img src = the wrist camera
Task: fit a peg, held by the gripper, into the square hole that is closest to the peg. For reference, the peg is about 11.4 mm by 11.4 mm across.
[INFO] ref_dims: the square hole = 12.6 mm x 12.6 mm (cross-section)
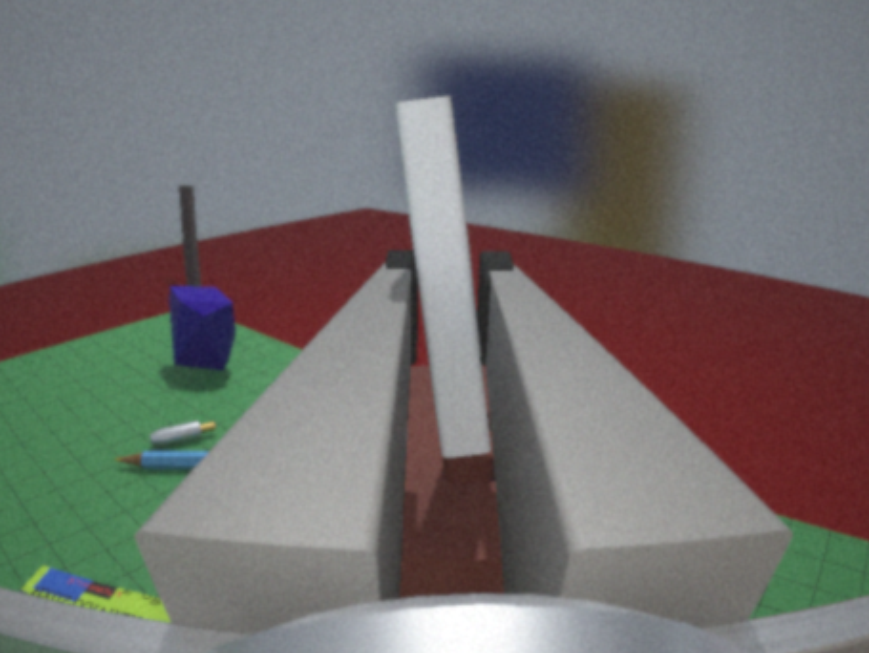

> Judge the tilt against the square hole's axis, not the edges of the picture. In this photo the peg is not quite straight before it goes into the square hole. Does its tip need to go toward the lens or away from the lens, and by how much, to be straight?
Away from the lens, 3.2°
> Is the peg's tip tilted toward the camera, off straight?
Yes.
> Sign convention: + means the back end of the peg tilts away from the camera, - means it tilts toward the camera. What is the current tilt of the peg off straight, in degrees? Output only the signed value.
+3.2
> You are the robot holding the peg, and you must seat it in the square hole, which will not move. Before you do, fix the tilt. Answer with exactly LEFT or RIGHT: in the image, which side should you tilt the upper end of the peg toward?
RIGHT
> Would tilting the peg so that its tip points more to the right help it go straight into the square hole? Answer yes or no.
no
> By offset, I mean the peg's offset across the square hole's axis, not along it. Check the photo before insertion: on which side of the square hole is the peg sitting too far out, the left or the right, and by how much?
The left, 1.2 mm
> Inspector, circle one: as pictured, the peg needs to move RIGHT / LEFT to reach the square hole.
Right
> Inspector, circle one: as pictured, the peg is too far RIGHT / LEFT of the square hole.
Left
